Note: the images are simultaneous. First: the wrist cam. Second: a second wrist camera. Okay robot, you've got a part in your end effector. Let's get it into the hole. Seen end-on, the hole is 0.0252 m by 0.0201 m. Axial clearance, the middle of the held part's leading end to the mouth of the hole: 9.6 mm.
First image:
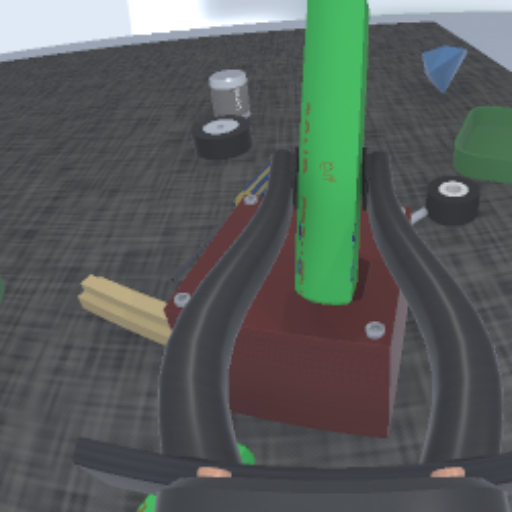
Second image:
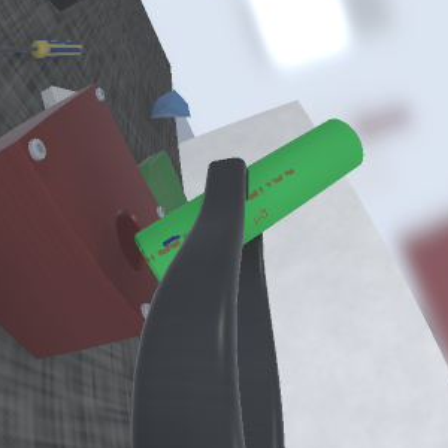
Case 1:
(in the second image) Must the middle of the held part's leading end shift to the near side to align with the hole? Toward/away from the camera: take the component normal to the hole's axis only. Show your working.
The second image: leading end at [150, 265], hole at [134, 241]
The first image: leading end at [332, 292], hole at [345, 275]
Let g be the gap along the axis, d the offset away from the second image's camera, and s the offset downward in the second image
s ≈ 10.5 mm
In the second image it looks 2.3 mm out along the axis: 0.92 g + 0.39 d - 0.02 s = 2.3
In the first image it looks -4.3 mm across the axis (right is positive): 0.72 d + 0.69 s = -4.3
Solving: g = 9.5 mm, d = -16.0 mm
=> no
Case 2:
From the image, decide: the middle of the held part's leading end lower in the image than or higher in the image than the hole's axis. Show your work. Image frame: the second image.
Leading end at [150, 265], hole at [134, 241]
Gap along the axis ≈ 9.6 mm
Pushed straight in, it lands at [127, 273]
Its miss has a component of 28.2 px toward the bottom of the picture
Scale that way ≈ 2.69 px/mm
Offset = 28.2 / 2.69 = 10.5 mm
=> lower
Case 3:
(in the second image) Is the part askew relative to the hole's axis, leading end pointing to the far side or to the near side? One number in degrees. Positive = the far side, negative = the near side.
-20
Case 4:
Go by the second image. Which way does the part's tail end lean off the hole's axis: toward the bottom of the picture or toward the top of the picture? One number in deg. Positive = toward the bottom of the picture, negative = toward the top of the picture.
-12
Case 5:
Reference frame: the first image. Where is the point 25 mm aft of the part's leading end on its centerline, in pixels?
[335, 215]
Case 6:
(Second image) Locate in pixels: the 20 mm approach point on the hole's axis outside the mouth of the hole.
[179, 224]
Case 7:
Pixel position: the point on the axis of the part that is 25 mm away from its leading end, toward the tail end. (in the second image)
[210, 227]
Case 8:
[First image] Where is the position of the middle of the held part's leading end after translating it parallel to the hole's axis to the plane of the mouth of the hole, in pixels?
[334, 313]
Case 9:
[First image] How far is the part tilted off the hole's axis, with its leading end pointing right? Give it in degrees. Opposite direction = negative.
-6
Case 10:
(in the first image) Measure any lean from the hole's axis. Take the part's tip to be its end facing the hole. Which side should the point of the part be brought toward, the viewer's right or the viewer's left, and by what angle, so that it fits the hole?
The viewer's right, 6°
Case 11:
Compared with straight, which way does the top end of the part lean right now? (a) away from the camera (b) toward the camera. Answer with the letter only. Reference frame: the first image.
a
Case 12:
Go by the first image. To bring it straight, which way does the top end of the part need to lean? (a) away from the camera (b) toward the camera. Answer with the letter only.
b
